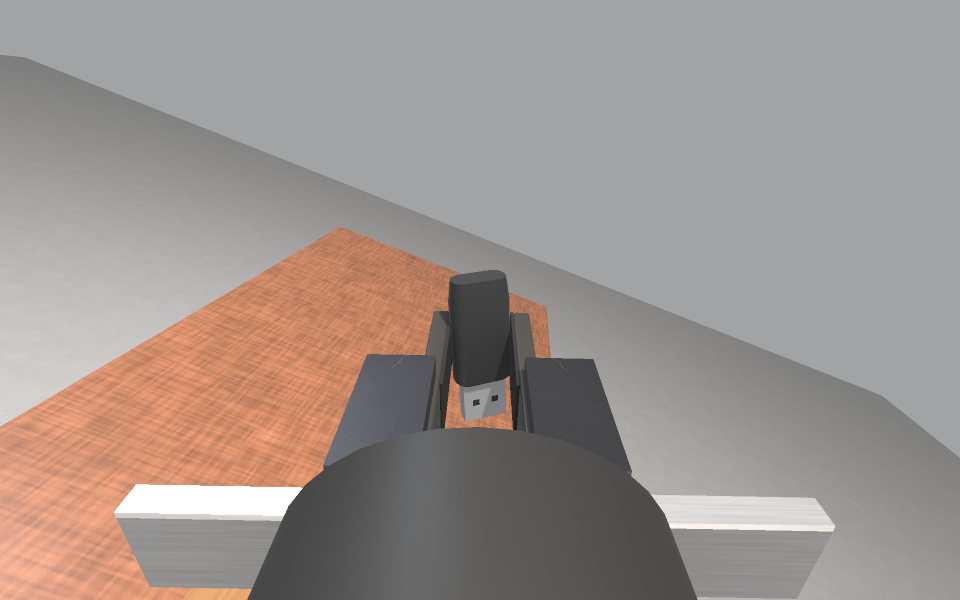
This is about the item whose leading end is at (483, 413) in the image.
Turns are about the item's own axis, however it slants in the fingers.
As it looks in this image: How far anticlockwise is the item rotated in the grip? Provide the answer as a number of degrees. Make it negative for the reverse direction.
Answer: 19
